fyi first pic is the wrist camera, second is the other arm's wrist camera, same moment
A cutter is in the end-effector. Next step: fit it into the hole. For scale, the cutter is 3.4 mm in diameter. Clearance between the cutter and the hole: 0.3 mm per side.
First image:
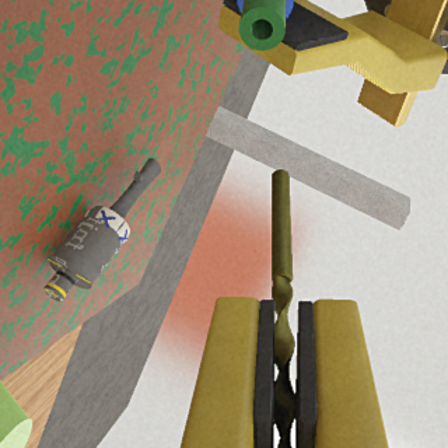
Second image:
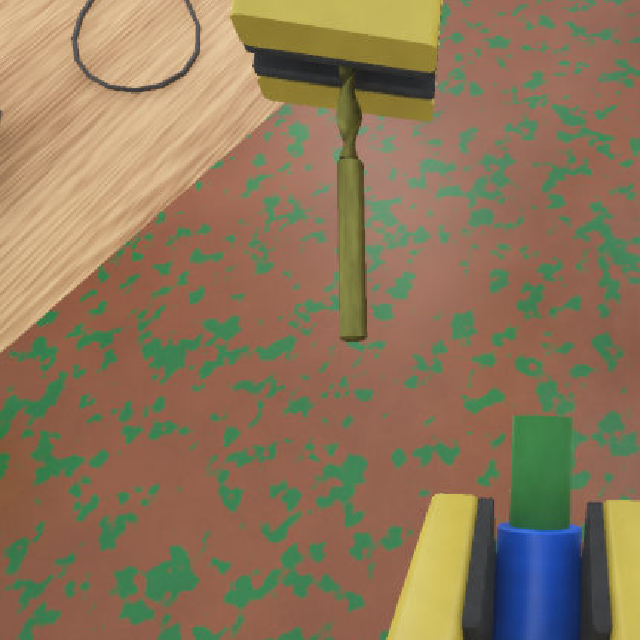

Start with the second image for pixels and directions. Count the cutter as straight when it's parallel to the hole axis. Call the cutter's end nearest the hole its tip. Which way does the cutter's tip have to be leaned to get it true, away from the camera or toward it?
Toward

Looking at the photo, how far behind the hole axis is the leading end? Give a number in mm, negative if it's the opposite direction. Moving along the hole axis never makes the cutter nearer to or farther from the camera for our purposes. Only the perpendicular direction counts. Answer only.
-4.9

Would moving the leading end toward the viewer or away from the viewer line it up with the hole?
Away

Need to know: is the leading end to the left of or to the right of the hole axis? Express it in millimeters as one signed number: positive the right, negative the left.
-25.1

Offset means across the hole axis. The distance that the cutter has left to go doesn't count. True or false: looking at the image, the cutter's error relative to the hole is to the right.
False

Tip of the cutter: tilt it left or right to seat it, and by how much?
Left by 5.9°

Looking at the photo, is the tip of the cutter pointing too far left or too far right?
It's pointing too far right.
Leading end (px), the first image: (280, 174)
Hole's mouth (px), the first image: (261, 29)
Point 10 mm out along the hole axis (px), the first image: (258, 54)
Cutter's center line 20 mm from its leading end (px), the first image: (281, 261)
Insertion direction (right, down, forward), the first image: [0.04, -0.56, 0.83]
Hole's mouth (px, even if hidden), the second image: (543, 417)
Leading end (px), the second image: (353, 340)
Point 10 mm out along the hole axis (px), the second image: (545, 344)
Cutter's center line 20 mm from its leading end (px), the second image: (350, 188)
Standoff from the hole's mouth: 8.4 mm
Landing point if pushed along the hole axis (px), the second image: (347, 406)
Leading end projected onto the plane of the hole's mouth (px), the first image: (281, 149)
